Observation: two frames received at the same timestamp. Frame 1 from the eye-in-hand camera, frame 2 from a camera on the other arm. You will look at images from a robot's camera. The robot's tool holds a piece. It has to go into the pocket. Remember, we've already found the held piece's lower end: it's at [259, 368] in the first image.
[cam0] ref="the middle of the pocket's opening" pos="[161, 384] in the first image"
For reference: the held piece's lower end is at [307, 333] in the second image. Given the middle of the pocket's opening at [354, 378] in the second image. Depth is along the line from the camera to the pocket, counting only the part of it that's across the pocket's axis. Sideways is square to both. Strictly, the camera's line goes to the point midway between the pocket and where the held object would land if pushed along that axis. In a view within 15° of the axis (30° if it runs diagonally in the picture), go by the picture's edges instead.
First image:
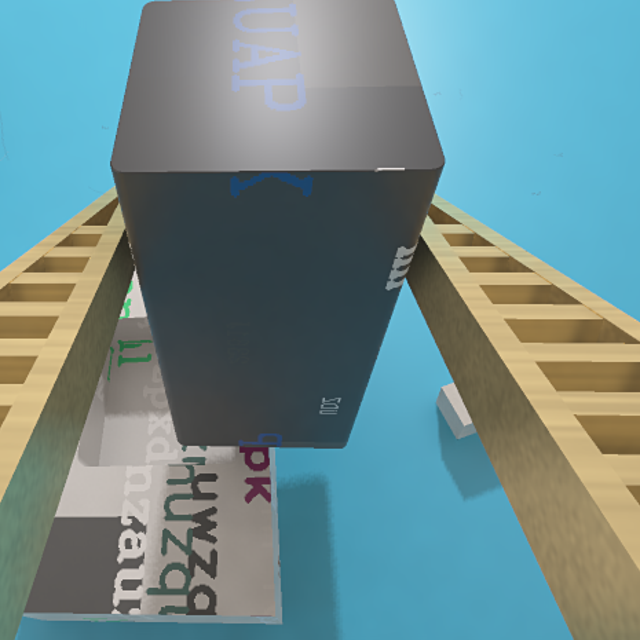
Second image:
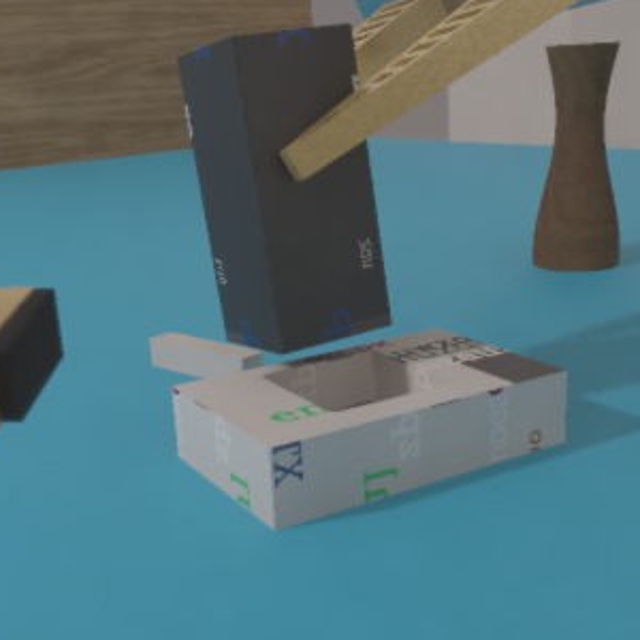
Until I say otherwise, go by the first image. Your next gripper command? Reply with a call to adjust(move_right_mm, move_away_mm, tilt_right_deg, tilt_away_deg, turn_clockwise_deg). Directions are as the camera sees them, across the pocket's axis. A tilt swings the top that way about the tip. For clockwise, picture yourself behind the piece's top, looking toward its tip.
adjust(-22.8, 9.6, -7, 0, -1)
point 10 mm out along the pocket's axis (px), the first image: [152, 367]
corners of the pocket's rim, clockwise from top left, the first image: [97, 319], [238, 311], [239, 463], [75, 467]
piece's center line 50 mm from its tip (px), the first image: [264, 227]
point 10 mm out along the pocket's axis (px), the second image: [353, 342]
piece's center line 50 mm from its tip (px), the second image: [279, 155]
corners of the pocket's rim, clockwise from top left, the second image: [258, 375], [373, 349], [457, 382], [332, 413]
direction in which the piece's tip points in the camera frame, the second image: [0.16, 0.96, 0.23]
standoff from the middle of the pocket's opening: 7.3 mm
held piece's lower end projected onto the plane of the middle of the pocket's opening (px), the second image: [308, 357]
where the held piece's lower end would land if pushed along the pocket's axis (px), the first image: [262, 381]
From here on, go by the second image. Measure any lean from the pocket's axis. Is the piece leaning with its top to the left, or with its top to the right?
Top to the left
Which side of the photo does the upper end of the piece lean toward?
The left.
